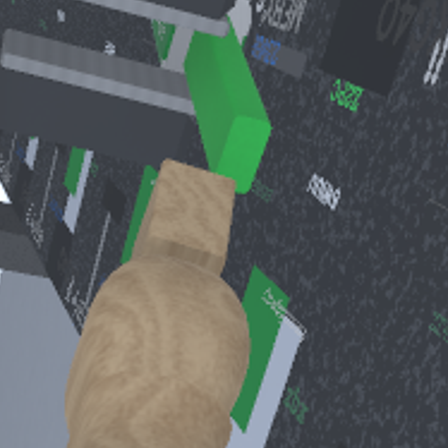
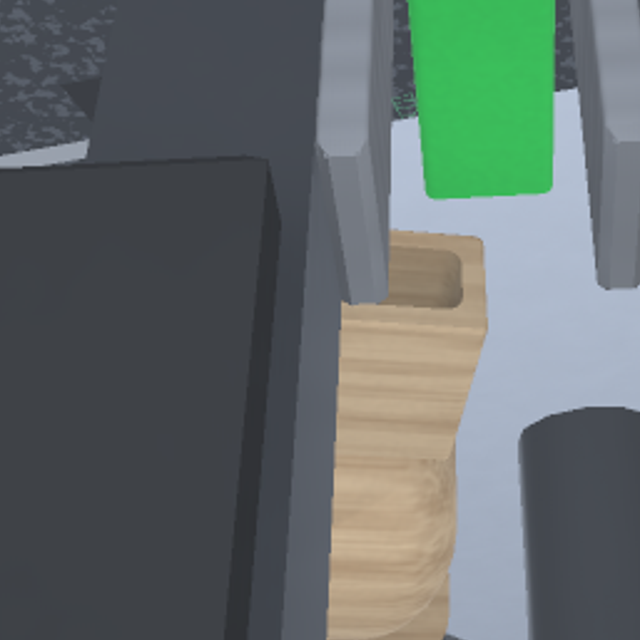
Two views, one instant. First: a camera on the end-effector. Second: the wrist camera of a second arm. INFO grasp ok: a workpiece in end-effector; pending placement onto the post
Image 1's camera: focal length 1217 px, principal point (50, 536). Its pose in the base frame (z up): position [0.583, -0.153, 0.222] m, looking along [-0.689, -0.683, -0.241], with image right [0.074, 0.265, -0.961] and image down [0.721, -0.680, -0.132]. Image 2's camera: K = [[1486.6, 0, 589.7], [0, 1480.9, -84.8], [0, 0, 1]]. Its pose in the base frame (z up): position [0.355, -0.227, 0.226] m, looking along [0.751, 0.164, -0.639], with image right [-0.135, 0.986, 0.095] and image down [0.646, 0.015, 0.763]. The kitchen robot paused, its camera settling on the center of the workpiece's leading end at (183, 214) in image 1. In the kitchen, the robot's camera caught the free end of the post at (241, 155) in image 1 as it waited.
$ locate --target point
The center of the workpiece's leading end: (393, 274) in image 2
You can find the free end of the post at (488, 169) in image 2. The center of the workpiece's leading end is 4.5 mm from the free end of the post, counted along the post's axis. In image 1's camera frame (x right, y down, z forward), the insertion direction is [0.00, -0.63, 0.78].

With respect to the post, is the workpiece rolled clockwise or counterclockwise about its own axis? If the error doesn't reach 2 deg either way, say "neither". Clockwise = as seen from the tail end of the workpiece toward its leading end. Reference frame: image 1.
neither

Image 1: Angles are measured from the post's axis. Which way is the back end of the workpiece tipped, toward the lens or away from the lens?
Away from the lens

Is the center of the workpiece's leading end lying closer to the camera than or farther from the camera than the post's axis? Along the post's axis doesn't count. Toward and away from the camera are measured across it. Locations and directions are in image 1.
Farther

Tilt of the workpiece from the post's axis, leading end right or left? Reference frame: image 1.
Right

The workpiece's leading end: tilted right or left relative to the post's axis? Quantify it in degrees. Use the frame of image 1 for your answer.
13 deg right
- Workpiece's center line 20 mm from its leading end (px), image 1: (165, 318)
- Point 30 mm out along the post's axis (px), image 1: (277, 268)
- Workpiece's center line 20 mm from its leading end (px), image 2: (355, 439)
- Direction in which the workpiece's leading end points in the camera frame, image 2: [0.23, -0.79, -0.56]
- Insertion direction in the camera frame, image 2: [0.02, -0.72, -0.69]
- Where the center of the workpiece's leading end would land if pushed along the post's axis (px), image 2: (389, 239)
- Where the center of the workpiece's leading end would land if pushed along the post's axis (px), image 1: (180, 198)

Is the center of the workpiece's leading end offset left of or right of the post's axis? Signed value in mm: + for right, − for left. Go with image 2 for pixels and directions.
-7.4

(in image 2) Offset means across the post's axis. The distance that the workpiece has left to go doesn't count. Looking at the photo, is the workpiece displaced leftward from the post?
Yes
